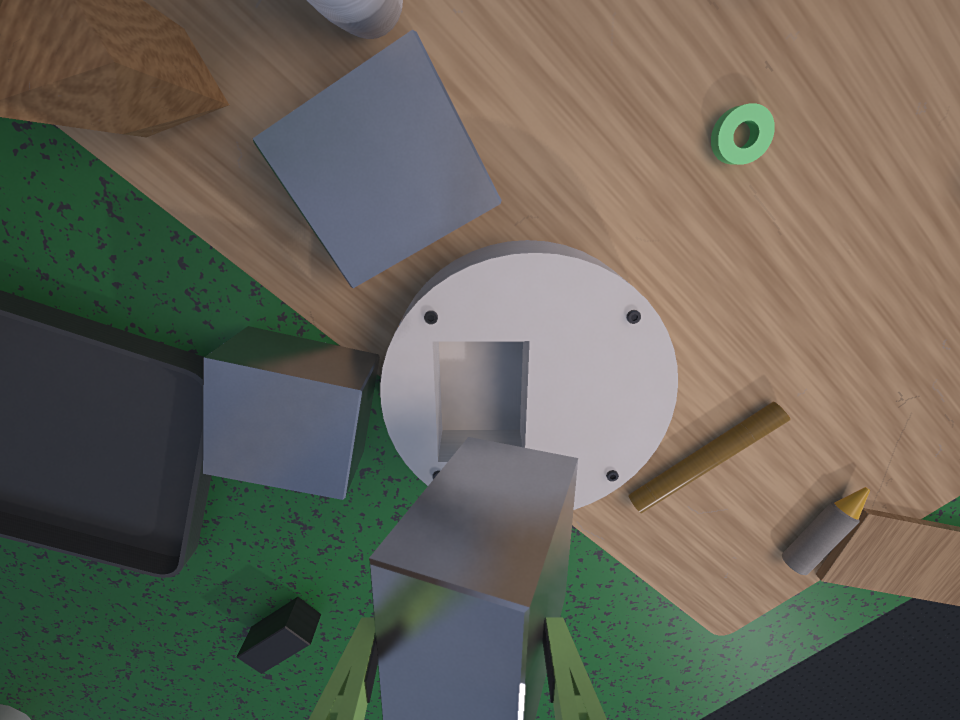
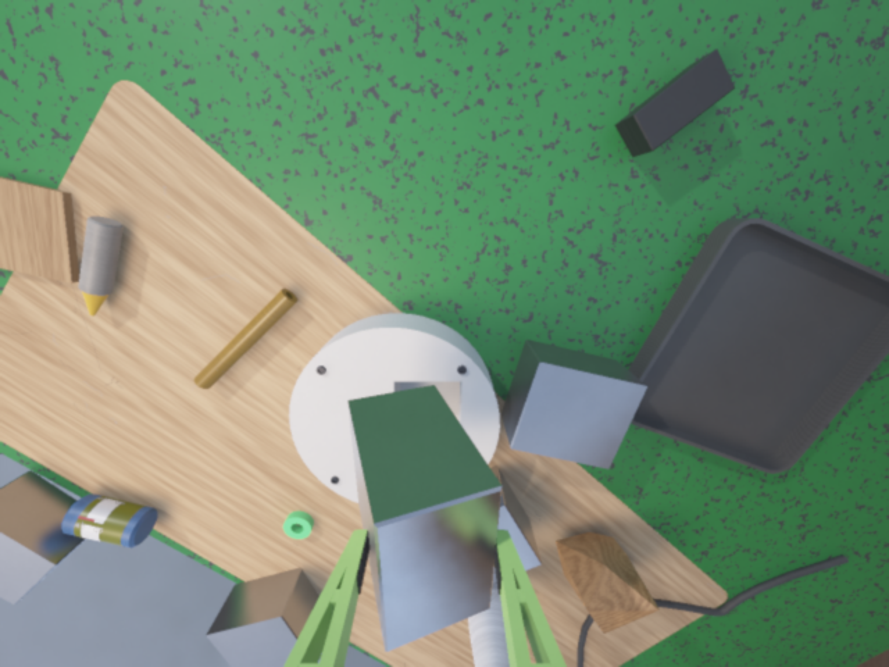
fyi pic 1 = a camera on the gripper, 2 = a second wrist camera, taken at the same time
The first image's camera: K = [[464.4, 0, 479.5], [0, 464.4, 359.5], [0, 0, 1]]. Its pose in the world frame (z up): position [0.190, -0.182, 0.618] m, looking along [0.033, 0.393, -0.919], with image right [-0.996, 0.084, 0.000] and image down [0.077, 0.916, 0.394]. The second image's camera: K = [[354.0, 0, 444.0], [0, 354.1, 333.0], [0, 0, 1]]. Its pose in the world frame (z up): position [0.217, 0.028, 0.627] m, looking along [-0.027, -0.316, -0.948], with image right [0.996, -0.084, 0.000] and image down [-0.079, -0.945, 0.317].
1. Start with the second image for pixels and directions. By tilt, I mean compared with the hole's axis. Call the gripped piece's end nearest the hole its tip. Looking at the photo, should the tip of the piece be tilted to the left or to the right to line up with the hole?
To the right.
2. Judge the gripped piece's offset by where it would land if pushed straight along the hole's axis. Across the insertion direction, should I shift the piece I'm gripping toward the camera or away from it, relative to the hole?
I should shift it away from the camera.
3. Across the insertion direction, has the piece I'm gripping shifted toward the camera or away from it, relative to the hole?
It has shifted toward the camera.
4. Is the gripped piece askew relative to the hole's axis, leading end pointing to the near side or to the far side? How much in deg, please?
1 degree to the near side
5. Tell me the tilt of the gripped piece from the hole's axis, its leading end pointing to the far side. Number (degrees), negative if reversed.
-1
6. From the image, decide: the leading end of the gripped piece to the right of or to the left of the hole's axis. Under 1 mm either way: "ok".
left
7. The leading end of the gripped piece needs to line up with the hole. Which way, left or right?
right
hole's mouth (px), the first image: (481, 405)
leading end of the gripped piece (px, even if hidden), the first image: (518, 516)
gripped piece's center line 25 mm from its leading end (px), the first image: (495, 567)
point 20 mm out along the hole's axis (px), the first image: (481, 430)
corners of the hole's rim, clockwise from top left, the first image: (432, 341), (529, 341), (524, 461), (438, 461)
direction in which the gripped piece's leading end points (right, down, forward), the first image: [0.35, -0.31, 0.89]
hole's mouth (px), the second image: (428, 425)
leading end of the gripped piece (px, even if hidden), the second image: (395, 444)
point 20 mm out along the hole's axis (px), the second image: (426, 446)
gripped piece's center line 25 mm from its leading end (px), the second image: (409, 485)
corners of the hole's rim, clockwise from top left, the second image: (393, 381), (461, 381), (460, 465), (398, 465)
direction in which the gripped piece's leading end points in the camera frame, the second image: [-0.35, -0.36, 0.86]
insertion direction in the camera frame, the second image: [0.00, -0.32, 0.95]
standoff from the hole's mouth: 45.0 mm
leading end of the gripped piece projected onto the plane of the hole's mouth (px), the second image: (405, 396)
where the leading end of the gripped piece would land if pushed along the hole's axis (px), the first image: (510, 444)
